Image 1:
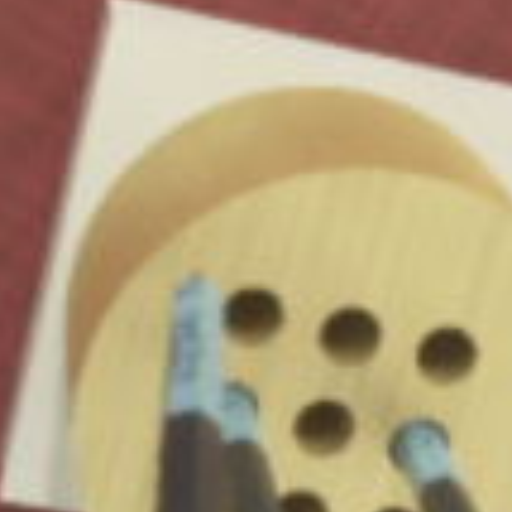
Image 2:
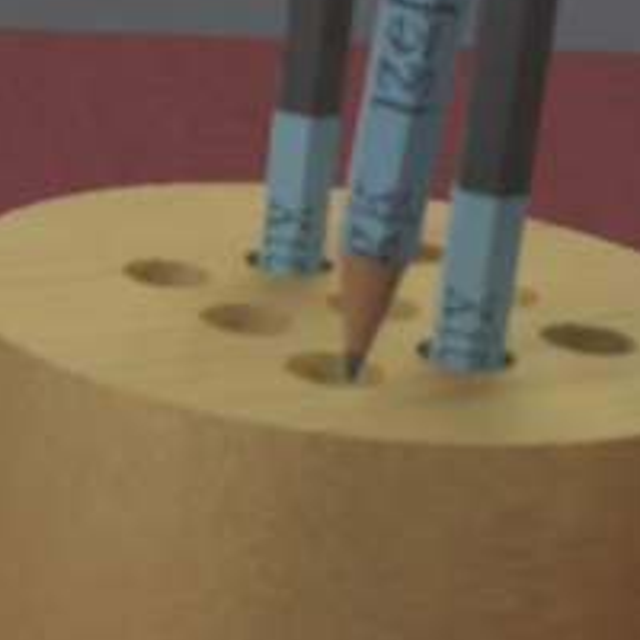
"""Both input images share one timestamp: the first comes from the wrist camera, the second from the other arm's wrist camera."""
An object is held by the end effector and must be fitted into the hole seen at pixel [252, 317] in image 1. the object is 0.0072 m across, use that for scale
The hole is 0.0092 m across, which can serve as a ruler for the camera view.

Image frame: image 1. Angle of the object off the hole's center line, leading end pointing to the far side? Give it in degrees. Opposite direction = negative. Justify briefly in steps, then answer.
If it were straight, the object would be seen about 21° from end-on
It's seen about 18° from end-on
Its back end leans 21 - 18 = 3° to the near side, so its leading end points to the far side
Answer: 3
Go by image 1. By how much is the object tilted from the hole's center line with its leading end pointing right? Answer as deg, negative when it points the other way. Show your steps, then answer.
Leading end at (197, 271)
50 mm back along its center line: (191, 413)
If it were straight, that would be at (237, 428)
The difference has a component of 39.5 px left
At about 8.95 px/mm, that's 39.5 / 8.95 = 4.4 mm
Its back end leans asin(4.4 / 50) = 5° that way, so its leading end points right
Answer: 5
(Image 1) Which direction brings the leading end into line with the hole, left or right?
Right
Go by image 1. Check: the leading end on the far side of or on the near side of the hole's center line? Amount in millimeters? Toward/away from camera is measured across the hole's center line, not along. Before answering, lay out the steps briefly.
Image 1: leading end at (197, 271), hole at (252, 317)
Image 2: leading end at (350, 380), hole at (336, 369)
Let g be the gap along the axis, d the offset away from image 1's camera, and s the offset to the right in image 1
s ≈ -5.7 mm
In image 1 it looks -8.2 mm out along the axis: 0.39 g + 0.92 d + 0.03 s = -8.2
In image 2 it looks -0.8 mm out along the axis: 0.95 g + 0.3 d + 0.13 s = -0.8
Solving: g = 3.1 mm, d = -10.0 mm
Answer: Near side, 10.0 mm
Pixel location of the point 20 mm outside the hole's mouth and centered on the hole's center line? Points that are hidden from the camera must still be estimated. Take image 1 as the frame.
(271, 374)
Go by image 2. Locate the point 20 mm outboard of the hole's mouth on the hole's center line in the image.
(364, 152)
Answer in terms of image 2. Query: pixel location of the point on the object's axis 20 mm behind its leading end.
(393, 159)
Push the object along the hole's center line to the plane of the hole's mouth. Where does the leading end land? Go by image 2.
(346, 414)
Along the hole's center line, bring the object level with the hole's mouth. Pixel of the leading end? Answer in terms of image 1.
(194, 264)
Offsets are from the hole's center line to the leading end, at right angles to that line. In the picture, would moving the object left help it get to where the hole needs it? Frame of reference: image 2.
Yes
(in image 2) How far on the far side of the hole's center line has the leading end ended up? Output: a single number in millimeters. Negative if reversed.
-11.5
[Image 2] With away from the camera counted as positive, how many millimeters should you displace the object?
11.5 mm
